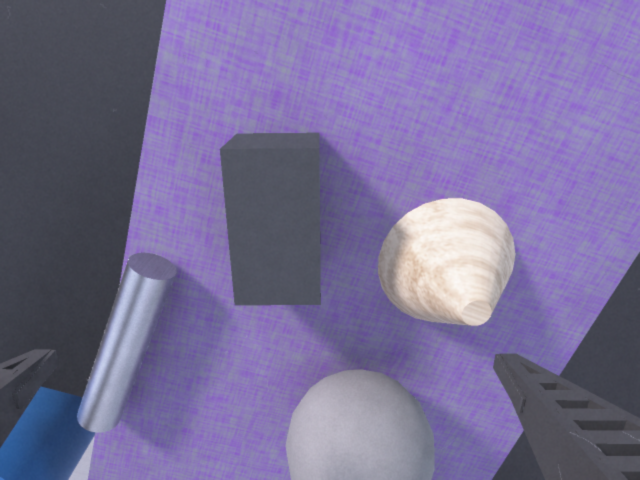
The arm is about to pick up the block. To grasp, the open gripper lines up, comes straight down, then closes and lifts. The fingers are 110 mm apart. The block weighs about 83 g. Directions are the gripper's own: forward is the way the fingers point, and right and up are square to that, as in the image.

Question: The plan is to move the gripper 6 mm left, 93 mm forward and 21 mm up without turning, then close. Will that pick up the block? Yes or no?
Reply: Yes
